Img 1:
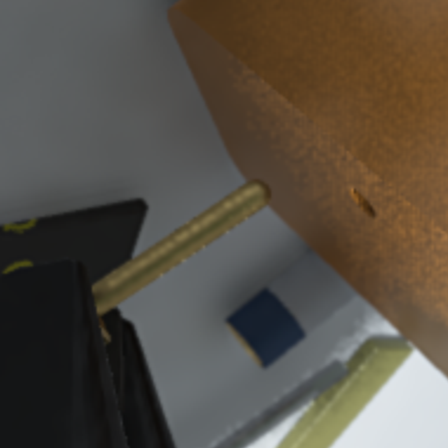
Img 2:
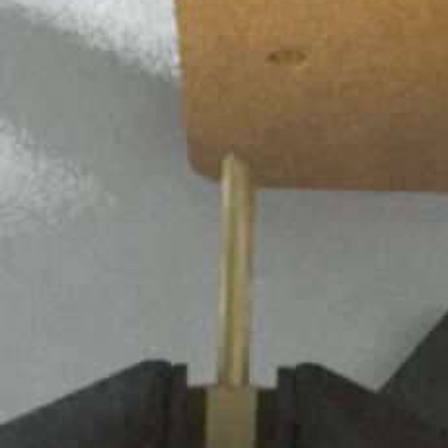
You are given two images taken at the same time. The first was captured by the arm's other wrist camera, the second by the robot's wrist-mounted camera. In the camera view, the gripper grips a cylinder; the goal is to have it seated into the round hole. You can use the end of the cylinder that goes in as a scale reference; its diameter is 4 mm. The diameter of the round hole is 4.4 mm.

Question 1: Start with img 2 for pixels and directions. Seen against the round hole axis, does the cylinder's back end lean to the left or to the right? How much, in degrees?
0 degrees
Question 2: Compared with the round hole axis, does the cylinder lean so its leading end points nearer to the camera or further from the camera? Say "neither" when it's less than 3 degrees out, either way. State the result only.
Nearer
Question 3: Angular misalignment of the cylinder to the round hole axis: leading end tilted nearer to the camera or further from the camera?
Nearer
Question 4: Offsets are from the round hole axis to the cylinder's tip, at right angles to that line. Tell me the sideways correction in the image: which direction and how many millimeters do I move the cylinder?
Right, 5.3 mm
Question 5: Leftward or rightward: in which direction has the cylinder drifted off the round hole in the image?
Leftward
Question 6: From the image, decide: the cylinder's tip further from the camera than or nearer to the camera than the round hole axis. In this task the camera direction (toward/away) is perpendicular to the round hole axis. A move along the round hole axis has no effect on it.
Further
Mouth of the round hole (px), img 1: (362, 203)
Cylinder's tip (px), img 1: (268, 186)
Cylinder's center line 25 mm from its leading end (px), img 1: (109, 292)
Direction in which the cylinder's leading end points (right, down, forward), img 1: [0.83, -0.56, -0.04]
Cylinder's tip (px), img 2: (240, 151)
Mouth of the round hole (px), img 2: (287, 60)
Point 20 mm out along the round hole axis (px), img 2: (283, 229)
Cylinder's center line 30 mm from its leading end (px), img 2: (231, 401)
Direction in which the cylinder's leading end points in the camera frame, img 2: [0.03, -1.00, 0.06]
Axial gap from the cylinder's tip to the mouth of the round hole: 8.1 mm
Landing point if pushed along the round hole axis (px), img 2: (242, 88)
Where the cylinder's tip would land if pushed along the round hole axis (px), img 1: (316, 147)
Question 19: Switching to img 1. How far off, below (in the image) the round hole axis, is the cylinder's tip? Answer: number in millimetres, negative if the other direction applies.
-9.3
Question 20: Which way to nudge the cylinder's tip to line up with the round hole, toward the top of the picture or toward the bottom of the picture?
Down
